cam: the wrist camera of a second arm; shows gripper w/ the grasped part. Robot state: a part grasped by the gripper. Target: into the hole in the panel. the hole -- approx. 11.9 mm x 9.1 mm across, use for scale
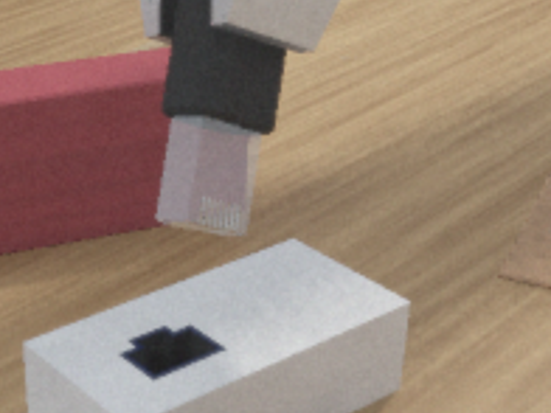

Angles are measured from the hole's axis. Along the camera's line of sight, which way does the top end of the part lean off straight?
Away from the camera
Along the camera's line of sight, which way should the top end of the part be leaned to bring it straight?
Toward the camera
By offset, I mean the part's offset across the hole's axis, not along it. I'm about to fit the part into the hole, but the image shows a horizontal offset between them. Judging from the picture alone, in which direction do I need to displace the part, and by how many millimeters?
Left, 4 mm.
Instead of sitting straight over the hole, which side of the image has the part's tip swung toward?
Left
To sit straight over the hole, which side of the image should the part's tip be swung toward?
Right
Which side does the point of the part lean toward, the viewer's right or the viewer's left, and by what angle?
The viewer's left, 8°
